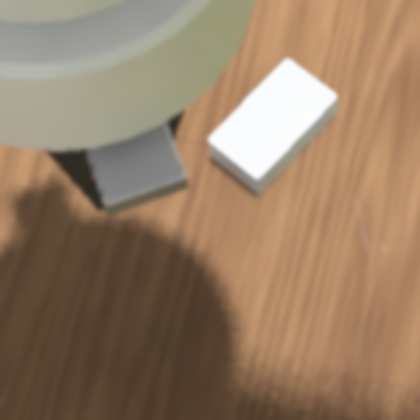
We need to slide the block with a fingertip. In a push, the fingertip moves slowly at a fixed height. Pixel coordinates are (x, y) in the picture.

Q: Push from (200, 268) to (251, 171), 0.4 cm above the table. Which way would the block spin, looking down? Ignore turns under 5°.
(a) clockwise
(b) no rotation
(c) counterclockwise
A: b

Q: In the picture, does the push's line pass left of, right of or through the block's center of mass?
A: Through it

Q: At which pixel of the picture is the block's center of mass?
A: (273, 126)

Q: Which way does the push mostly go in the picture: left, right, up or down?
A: up
